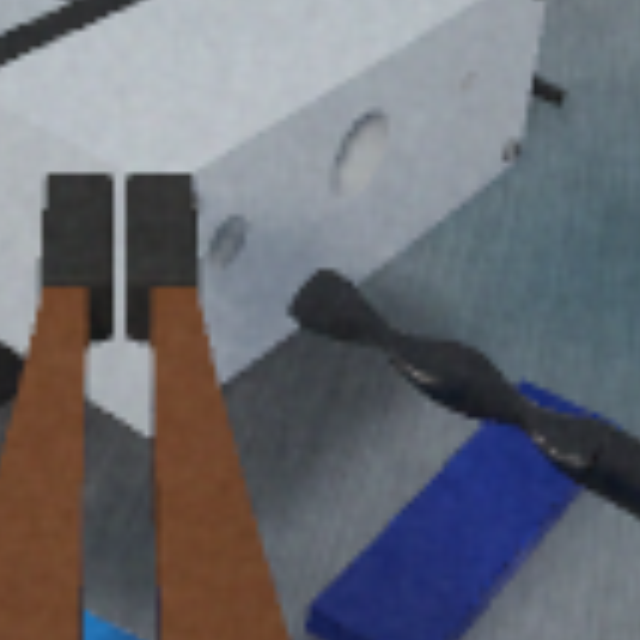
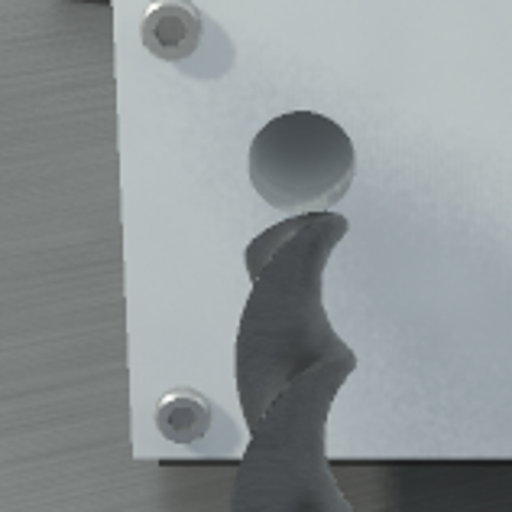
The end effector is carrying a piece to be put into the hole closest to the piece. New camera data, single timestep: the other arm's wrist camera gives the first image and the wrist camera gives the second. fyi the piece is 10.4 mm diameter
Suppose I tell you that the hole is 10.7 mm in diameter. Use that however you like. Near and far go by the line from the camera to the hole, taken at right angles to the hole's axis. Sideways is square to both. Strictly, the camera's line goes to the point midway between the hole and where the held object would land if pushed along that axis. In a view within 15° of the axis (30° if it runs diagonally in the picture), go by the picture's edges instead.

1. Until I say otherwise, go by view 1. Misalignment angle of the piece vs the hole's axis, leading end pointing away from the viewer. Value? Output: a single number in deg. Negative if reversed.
-1
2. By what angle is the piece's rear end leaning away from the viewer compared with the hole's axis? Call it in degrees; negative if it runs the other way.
1
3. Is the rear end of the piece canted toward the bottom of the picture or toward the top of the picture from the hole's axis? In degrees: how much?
Down, 1°
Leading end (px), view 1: (306,291)
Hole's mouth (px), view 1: (227,243)
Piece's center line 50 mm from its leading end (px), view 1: (568,439)
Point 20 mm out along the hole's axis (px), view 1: (321,294)
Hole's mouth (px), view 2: (301,163)
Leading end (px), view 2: (295,240)
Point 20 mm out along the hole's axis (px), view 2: (302,248)
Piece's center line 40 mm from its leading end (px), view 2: (296,467)
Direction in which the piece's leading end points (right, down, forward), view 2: [0.00, -0.60, 0.80]
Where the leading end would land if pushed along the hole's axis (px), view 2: (296,168)
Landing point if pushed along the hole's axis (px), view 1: (224,247)
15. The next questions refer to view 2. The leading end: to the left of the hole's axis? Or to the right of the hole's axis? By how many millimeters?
Left, 0.6 mm
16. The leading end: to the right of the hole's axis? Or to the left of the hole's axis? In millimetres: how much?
Left, 0.6 mm
